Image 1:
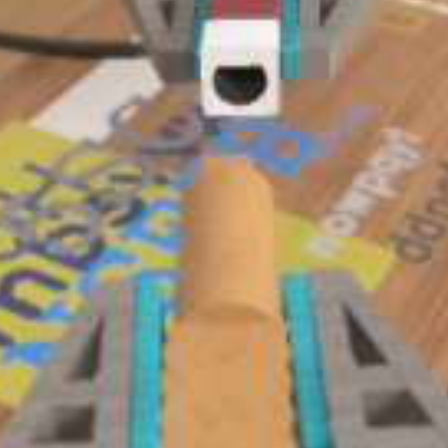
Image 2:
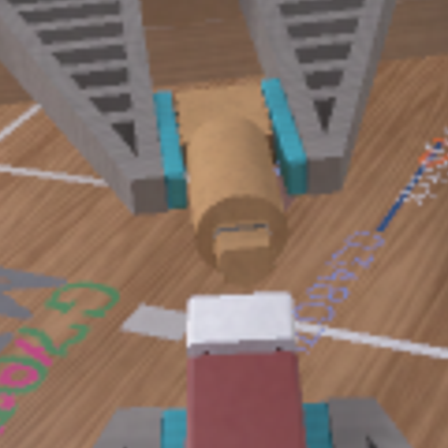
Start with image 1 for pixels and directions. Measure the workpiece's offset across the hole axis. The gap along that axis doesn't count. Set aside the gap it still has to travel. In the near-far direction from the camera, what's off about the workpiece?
It's too far from the camera.
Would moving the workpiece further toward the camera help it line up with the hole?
Yes
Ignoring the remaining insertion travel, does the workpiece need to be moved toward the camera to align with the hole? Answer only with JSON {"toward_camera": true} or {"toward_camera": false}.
{"toward_camera": true}
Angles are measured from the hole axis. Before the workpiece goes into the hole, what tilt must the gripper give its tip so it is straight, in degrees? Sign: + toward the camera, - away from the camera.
-2.6°
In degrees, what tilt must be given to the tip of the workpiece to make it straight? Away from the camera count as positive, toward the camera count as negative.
+2.6°
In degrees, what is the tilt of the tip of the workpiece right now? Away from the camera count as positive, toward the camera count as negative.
-2.6°
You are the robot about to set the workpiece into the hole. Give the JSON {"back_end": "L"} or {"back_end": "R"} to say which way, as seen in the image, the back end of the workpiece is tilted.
{"back_end": "R"}
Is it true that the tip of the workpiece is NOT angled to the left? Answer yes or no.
no
